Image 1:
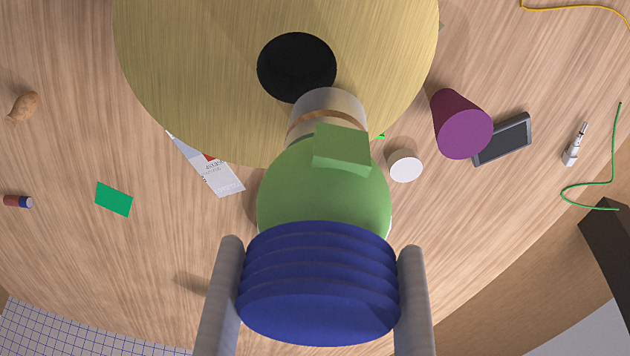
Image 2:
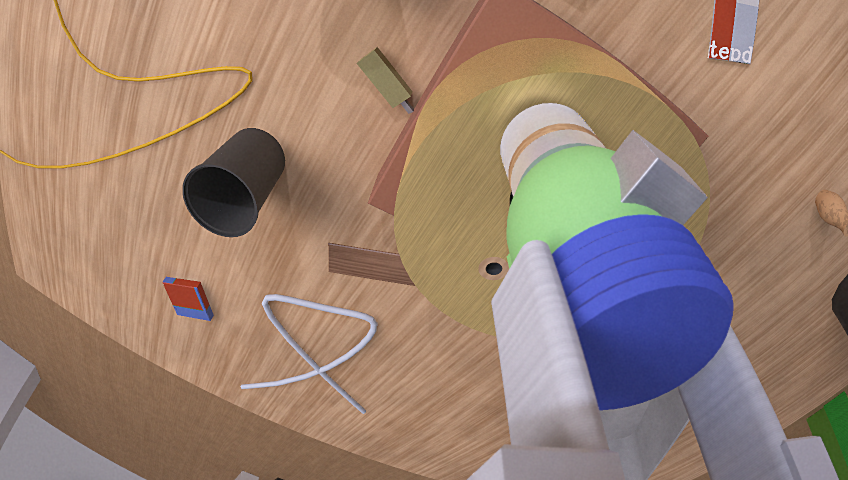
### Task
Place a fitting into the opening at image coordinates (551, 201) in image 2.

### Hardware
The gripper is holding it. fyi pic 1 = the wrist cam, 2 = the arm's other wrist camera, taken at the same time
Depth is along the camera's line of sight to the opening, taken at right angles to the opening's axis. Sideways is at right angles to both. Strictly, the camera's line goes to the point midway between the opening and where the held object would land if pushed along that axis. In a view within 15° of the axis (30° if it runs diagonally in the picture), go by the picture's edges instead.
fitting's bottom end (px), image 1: (328, 118)
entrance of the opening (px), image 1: (296, 69)
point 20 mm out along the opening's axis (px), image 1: (295, 94)
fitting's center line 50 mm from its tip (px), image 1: (323, 212)
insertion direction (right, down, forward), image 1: [-0.03, -0.69, 0.73]
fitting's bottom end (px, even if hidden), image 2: (545, 145)
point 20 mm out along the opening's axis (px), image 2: (560, 234)
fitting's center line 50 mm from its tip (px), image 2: (592, 238)
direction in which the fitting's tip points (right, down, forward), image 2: [0.00, -0.62, 0.79]
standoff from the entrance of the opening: 2.8 mm
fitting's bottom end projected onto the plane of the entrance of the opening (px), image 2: (544, 141)
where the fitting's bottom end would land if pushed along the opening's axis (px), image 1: (328, 114)
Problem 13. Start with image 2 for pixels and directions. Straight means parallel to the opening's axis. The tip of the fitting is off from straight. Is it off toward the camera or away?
toward
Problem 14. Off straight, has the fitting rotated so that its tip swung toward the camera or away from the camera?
Toward the camera
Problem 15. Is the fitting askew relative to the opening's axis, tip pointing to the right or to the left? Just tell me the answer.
left
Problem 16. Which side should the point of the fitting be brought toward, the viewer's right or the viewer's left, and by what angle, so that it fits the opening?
The viewer's right, 4°
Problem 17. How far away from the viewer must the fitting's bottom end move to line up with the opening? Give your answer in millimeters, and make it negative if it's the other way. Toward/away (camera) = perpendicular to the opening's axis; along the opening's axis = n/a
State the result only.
23.9
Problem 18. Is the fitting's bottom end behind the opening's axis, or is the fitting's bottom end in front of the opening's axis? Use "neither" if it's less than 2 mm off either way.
in front
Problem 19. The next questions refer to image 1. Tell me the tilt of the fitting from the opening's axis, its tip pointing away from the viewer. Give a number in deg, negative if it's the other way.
-1
